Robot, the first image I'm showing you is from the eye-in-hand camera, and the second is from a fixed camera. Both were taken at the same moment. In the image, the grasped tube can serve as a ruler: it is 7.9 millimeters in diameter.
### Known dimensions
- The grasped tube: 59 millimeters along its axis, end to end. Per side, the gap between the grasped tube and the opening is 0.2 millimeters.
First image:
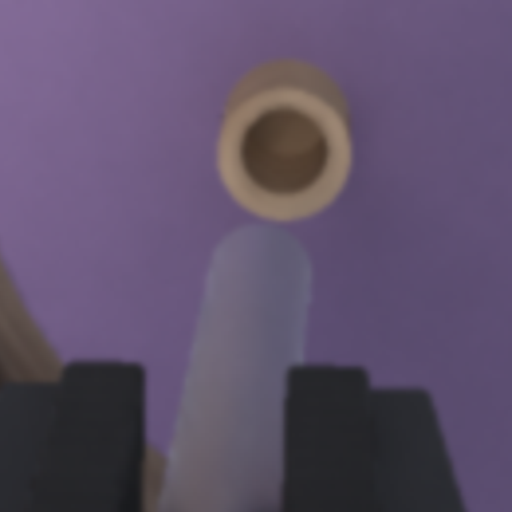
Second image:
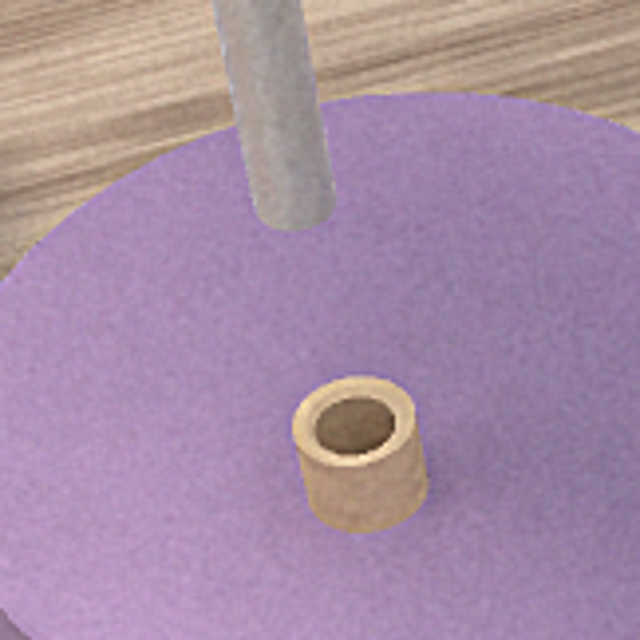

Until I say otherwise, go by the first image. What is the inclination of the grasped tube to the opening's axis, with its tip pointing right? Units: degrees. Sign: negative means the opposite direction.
1.4
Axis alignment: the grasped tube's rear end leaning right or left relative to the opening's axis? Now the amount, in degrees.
Left, 1.4 deg
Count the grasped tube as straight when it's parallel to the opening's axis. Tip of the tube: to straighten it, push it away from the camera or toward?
Away
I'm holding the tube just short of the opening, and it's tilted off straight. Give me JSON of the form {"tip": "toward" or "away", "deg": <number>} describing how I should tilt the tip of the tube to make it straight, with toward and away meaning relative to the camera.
{"tip": "away", "deg": 1.8}
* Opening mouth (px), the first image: [284, 154]
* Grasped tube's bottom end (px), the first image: [260, 272]
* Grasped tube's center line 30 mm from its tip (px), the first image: [230, 463]
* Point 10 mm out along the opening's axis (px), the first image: [281, 190]
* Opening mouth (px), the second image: [353, 420]
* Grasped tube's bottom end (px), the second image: [295, 201]
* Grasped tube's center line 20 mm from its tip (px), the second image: [264, 44]
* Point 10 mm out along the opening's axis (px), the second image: [339, 350]
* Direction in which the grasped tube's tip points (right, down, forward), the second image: [0.04, 0.61, 0.79]
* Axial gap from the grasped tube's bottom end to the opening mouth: 31 mm
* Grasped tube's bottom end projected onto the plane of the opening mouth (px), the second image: [344, 427]
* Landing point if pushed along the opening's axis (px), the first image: [272, 147]
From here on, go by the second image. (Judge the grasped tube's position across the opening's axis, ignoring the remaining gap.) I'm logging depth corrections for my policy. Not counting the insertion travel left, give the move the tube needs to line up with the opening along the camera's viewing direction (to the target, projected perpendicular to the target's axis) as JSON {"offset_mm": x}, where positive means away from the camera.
{"offset_mm": 1}
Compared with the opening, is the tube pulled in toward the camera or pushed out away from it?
Pulled in
